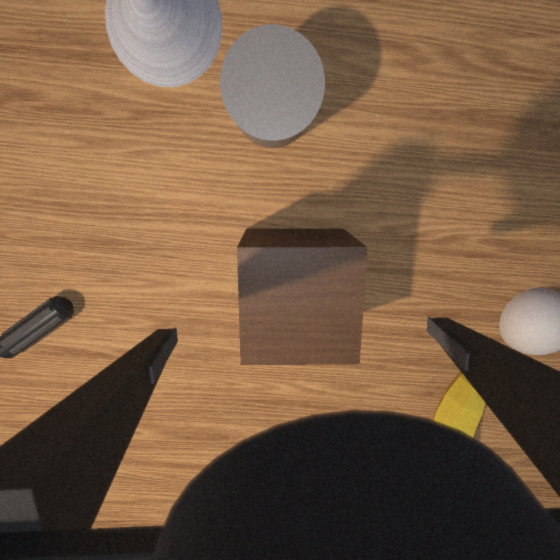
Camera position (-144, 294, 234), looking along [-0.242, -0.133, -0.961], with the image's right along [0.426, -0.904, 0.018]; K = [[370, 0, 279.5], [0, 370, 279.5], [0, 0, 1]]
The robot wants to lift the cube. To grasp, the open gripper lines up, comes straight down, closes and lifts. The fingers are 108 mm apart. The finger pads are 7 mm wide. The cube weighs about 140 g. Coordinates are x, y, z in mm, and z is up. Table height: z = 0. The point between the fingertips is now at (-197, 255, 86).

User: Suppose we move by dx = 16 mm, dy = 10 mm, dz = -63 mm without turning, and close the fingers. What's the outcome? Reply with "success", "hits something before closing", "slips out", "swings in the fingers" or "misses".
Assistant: success

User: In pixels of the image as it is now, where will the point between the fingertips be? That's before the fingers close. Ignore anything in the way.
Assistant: (290, 255)

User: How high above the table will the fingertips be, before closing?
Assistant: 24 mm

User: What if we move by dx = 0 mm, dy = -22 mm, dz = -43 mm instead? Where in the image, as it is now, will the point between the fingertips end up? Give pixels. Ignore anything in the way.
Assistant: (331, 312)

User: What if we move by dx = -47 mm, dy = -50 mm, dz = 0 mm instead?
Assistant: (352, 451)

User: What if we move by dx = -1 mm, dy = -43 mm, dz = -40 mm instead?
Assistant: (366, 331)

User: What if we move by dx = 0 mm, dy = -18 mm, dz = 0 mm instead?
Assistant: (338, 344)

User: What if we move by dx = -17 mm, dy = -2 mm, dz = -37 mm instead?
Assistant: (285, 328)

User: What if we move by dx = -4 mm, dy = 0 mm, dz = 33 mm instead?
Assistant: (304, 377)

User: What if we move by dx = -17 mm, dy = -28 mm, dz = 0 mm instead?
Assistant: (341, 385)

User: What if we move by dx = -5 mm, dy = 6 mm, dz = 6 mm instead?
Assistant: (284, 338)
